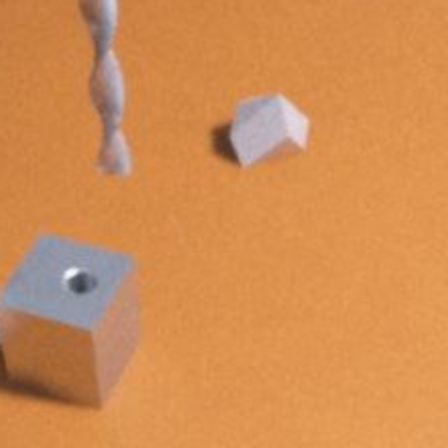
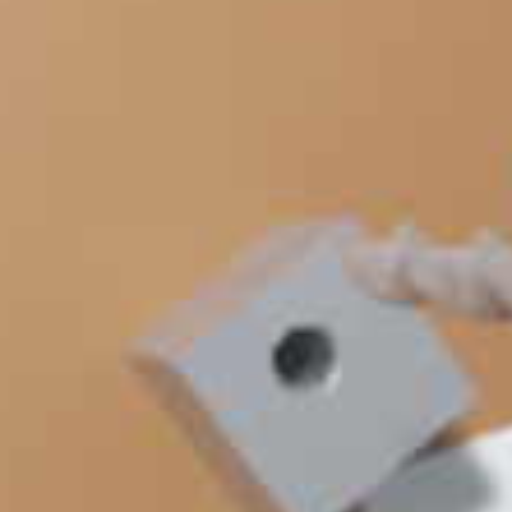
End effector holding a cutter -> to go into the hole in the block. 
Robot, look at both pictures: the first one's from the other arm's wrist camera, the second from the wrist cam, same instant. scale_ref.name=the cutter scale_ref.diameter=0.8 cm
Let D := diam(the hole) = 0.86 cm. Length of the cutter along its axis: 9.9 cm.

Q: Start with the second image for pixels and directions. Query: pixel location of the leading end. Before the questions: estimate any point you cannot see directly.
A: [359, 259]
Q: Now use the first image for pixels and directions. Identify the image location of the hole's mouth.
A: [80, 281]
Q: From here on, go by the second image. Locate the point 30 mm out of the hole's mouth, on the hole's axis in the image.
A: [385, 370]
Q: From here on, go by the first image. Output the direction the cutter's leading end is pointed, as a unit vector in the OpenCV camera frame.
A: [0.04, 0.64, 0.76]
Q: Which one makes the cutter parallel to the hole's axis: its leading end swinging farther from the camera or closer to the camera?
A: farther
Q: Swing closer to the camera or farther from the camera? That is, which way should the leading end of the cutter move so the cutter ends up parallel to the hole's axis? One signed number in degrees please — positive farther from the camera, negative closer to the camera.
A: 3
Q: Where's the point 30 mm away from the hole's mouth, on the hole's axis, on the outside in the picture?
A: [69, 194]
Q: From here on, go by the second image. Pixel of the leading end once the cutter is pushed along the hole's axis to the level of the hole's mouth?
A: [250, 264]
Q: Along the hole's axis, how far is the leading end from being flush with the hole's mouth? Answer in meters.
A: 0.0424 m
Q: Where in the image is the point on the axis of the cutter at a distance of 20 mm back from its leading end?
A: [427, 268]
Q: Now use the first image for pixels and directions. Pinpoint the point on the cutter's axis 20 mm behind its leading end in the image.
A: [106, 96]
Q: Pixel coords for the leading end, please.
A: [114, 170]
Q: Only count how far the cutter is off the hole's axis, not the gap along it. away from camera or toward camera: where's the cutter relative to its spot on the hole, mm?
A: toward camera, 8.0 mm
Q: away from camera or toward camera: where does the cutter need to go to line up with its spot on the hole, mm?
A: away from camera, 8.0 mm
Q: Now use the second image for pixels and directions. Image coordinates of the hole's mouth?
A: [305, 359]
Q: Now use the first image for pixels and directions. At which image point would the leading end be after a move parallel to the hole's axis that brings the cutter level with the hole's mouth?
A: [125, 297]
